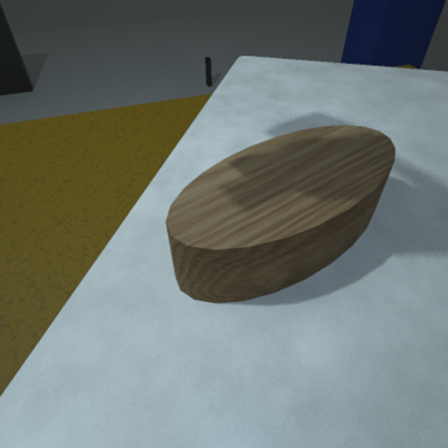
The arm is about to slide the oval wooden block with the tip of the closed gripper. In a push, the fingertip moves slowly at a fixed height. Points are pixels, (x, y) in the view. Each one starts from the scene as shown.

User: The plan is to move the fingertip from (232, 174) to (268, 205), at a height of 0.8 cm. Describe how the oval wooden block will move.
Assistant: It slides along with almost no turn.

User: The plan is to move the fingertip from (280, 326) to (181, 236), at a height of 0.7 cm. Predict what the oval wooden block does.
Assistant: It slides, and turns clockwise by about 40° (seen from above).

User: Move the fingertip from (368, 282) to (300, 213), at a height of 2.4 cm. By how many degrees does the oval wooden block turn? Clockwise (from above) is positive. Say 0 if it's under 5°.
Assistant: 0

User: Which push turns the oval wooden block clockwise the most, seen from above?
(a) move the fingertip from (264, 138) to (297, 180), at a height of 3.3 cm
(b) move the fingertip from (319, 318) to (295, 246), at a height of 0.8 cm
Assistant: (a)

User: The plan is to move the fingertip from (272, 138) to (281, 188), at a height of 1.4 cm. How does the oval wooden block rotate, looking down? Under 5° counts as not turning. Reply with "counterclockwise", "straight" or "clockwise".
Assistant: straight
